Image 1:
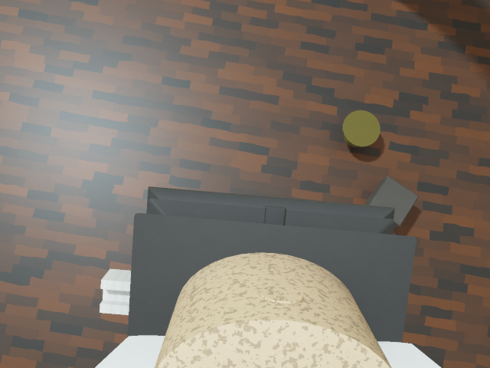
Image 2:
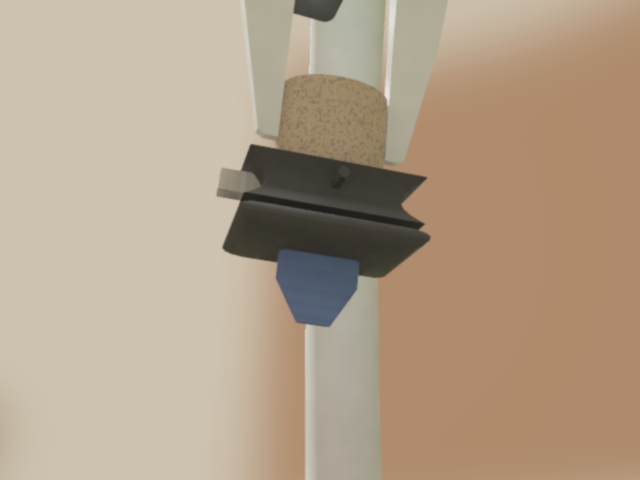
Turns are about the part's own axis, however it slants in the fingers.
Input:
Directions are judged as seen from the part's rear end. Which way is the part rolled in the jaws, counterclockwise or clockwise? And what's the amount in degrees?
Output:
3° clockwise
